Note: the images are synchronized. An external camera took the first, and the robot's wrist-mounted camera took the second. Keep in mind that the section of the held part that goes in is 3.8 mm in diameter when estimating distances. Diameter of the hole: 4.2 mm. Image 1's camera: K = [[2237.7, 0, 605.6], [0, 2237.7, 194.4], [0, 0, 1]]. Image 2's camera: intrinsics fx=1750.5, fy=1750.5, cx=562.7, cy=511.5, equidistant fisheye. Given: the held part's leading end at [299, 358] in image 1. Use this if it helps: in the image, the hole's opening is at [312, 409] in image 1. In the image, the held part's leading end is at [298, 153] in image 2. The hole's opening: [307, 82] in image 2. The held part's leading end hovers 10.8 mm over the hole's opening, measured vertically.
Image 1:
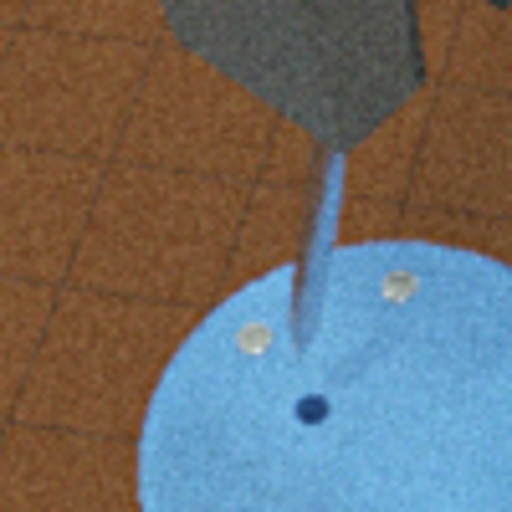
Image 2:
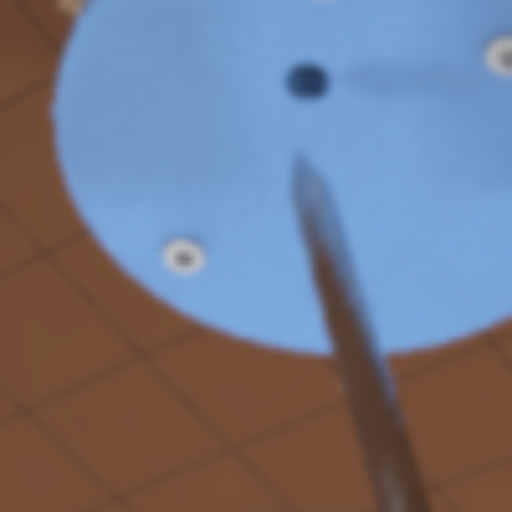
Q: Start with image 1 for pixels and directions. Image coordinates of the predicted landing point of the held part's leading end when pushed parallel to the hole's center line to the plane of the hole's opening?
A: [312, 408]

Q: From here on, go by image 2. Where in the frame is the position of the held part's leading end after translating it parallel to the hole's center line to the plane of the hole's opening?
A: [308, 81]

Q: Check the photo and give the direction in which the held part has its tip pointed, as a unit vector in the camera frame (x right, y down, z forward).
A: [-0.29, -0.76, 0.58]

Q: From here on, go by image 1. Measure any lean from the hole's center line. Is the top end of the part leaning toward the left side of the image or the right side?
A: Right side

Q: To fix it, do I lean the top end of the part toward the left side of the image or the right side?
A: Left side

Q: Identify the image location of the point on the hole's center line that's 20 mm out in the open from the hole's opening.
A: [287, 313]

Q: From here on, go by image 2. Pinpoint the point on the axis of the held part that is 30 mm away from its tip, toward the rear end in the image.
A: [373, 407]

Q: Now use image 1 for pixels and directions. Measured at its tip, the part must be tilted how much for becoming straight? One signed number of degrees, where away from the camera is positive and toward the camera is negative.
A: +6°

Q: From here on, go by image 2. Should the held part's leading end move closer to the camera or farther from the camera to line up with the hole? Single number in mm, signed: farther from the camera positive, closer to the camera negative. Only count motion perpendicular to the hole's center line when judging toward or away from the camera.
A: 0.1
